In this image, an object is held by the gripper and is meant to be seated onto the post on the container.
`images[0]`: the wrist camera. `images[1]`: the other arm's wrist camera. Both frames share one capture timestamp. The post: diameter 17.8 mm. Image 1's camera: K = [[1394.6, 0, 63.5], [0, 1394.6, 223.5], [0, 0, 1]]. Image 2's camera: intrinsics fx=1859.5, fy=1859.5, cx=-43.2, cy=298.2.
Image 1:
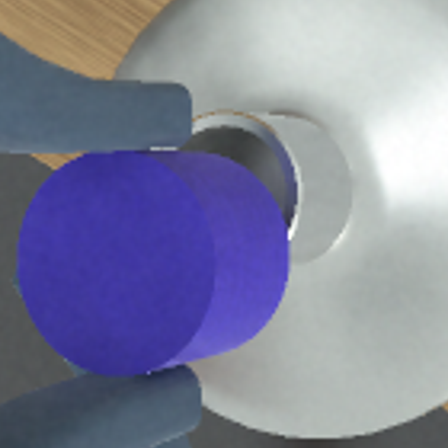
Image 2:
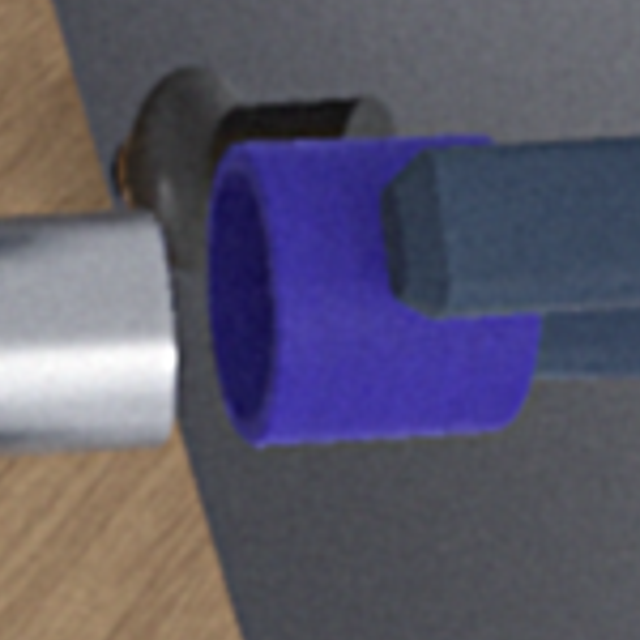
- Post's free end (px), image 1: [222, 193]
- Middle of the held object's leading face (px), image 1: [195, 254]
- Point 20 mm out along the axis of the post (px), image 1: [133, 195]
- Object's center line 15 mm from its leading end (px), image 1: [126, 261]
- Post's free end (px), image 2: [153, 328]
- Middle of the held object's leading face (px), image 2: [238, 295]
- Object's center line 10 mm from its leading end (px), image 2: [376, 287]
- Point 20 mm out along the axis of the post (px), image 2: [416, 314]
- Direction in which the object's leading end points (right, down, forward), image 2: [-0.99, 0.05, -0.09]
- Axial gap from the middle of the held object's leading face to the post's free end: 5 mm
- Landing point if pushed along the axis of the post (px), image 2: [167, 298]
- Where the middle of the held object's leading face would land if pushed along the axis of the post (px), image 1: [216, 251]
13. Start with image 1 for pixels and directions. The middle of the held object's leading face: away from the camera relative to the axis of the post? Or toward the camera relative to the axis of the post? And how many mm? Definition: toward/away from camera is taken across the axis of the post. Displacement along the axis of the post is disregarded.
Away, 1 mm
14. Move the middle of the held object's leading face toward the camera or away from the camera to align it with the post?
Toward
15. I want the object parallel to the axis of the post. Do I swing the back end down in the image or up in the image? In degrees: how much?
0°
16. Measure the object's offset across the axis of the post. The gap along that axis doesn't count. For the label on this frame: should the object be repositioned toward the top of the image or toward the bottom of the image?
Top
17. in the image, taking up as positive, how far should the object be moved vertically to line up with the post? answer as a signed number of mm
+6 mm
